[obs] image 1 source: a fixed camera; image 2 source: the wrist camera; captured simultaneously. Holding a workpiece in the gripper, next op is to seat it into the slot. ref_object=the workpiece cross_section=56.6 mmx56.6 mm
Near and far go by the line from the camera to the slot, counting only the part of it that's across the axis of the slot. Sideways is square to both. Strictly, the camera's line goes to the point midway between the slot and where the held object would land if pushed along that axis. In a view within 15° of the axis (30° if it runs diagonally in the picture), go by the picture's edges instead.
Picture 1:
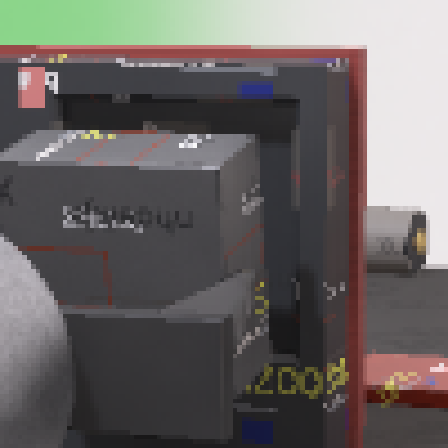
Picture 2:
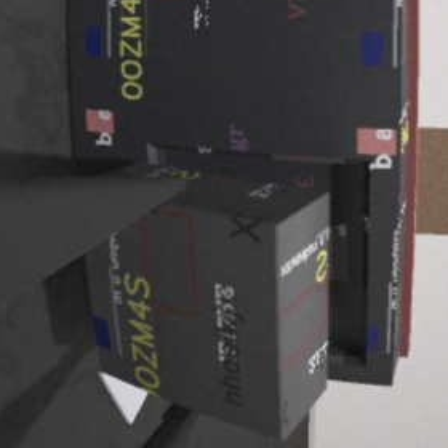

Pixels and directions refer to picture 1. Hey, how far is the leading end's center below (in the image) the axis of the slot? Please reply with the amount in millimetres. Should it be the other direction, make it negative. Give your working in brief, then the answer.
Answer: Leading end at (155,244), slot at (173,227)
Gap along the axis ≈ 11.9 mm
Pushed straight in, it lands at (172,237)
Its miss has a component of 8.9 px toward the bottom of the picture
Scale that way ≈ 4.03 px/mm
Offset = 8.9 / 4.03 = 2.2 mm
Answer: 2.2
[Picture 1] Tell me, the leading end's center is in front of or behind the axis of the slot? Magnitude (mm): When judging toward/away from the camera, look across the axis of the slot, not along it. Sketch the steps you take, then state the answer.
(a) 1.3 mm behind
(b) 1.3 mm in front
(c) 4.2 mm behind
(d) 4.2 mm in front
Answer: Picture 1: leading end at (155,244), slot at (173,227)
Picture 2: leading end at (231,276), slot at (254,260)
Let g be the gap along the axis, d the offset away from picture 1's camera, and s the offset downward in picture 1
s ≈ 2.2 mm
In picture 1 it looks 5.6 mm out along the axis: 0.37 g + 0.93 d - 0.01 s = 5.6
In picture 2 it looks 7.4 mm out along the axis: 0.53 g - 0.44 d + 0.73 s = 7.4
Solving: g = 12.0 mm, d = 1.3 mm
Answer: a
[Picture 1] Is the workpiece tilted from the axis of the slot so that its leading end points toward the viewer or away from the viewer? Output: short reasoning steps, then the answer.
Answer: Leading end at (155,244)
20 mm back along its center line: (123,271)
If it were straight, that would be at (125,256)
The difference has a component of 7.8 px away from the viewer
At about 3.9 px/mm, that's 7.8 / 3.9 = 2.0 mm
Its back end leans asin(2.0 / 20) = 6° that way, so its leading end points toward the viewer
Answer: Toward
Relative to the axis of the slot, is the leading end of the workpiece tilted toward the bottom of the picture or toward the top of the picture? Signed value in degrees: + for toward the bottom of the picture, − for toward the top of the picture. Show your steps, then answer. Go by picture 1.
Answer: Leading end at (155,244)
20 mm back along its center line: (123,271)
If it were straight, that would be at (125,256)
The difference has a component of 13.0 px toward the bottom of the picture
At about 4.25 px/mm, that's 13.0 / 4.25 = 3.1 mm
Its back end leans asin(3.1 / 20) = 9° that way, so its leading end points toward the top of the picture
Answer: -9
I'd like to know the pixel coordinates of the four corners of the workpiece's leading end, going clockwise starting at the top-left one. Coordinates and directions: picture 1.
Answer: (39,128), (258,135), (271,360), (61,345)
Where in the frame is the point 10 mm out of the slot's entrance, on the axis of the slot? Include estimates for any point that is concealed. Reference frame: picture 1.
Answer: (159,233)
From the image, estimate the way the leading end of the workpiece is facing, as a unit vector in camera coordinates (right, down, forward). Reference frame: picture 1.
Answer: [0.39, -0.39, 0.84]
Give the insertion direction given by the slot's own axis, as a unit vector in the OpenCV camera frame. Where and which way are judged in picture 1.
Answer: [0.37, -0.22, 0.90]
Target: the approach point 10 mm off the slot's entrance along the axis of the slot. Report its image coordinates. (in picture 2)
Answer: (242,275)
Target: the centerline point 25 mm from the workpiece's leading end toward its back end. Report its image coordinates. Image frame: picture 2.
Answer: (176,311)
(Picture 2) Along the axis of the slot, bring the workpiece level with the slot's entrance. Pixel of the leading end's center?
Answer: (246,258)
